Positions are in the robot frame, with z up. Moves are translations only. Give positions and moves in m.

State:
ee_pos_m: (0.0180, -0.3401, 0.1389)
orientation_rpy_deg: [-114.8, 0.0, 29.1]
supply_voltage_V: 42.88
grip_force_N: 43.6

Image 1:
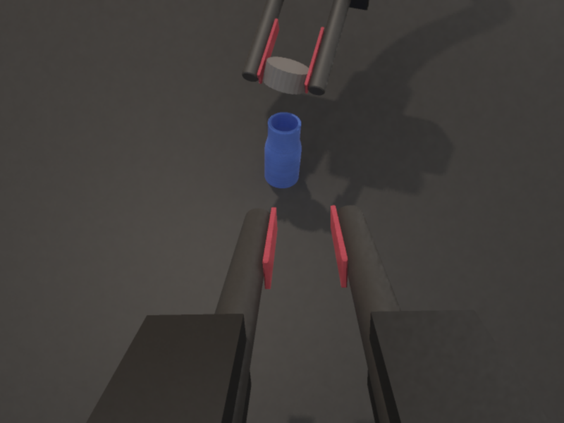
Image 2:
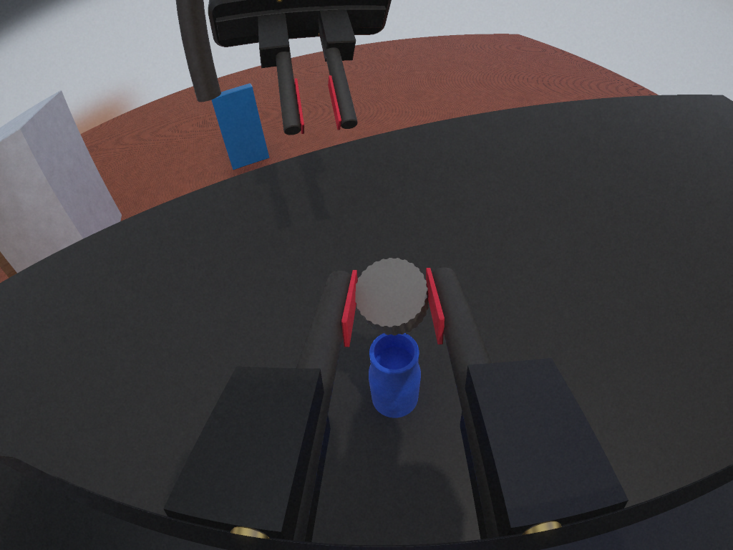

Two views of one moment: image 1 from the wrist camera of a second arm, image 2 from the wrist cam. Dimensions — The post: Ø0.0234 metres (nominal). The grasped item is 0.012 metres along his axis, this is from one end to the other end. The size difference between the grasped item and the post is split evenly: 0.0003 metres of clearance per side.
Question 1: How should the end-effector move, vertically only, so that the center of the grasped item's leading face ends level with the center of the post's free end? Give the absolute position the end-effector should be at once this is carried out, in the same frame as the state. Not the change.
(0.0180, -0.3401, 0.1061)

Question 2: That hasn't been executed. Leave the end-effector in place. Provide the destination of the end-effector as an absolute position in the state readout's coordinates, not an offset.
(0.0180, -0.3401, 0.1389)
